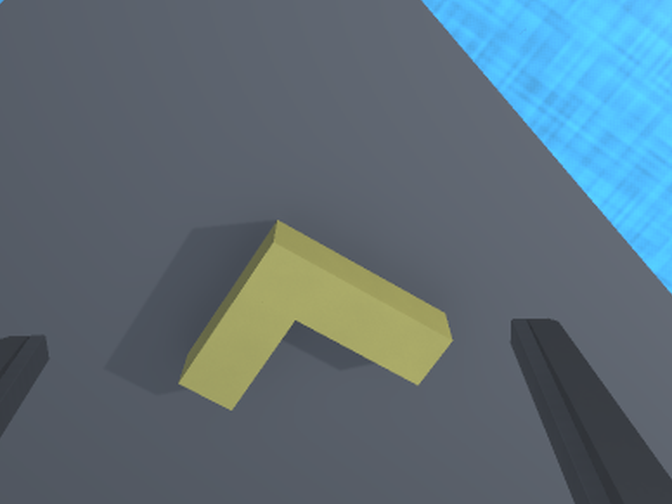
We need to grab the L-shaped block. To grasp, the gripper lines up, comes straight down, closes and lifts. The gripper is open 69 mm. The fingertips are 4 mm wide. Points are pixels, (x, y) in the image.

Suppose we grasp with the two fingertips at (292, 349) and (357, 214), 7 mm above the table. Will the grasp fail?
No.
